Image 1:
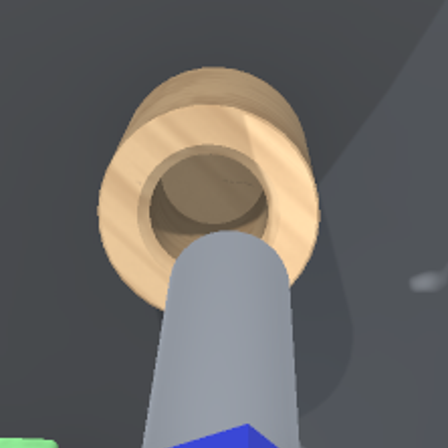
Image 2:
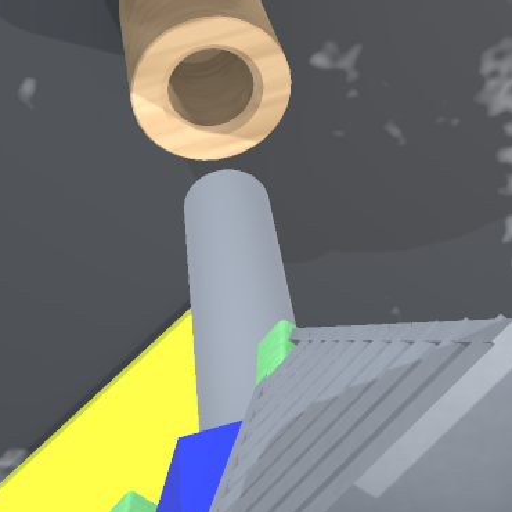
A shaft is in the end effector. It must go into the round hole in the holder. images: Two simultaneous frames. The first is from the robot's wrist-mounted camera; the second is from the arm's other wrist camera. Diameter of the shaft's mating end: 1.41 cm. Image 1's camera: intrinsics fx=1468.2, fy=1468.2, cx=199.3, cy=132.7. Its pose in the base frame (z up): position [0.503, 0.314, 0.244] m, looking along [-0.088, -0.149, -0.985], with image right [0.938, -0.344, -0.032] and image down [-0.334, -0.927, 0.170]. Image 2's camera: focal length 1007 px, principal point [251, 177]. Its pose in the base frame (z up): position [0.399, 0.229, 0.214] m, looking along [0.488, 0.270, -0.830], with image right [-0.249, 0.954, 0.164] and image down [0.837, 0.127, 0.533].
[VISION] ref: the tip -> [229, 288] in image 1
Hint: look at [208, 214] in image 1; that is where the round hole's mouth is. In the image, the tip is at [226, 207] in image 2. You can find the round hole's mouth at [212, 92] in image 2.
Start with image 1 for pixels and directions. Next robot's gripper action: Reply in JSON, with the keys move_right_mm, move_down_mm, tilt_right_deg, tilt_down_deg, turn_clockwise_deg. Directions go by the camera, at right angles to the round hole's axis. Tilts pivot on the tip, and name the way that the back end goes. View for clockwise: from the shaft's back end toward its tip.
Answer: {"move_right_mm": -3.4, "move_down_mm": -0.5, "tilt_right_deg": 0, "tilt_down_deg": -5, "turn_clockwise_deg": 0}
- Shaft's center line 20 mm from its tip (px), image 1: [225, 357]
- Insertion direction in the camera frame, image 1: [0.03, -0.17, 0.99]
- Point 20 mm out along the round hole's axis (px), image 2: [226, 144]
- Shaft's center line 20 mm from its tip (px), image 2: [236, 276]
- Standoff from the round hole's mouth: 35.8 mm
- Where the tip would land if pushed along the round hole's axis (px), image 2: [200, 104]
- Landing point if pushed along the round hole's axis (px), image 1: [232, 218]

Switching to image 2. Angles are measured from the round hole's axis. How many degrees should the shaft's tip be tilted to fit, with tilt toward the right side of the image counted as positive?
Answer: -3°

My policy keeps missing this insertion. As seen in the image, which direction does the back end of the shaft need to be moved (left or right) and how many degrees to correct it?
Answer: Right, 3 degrees
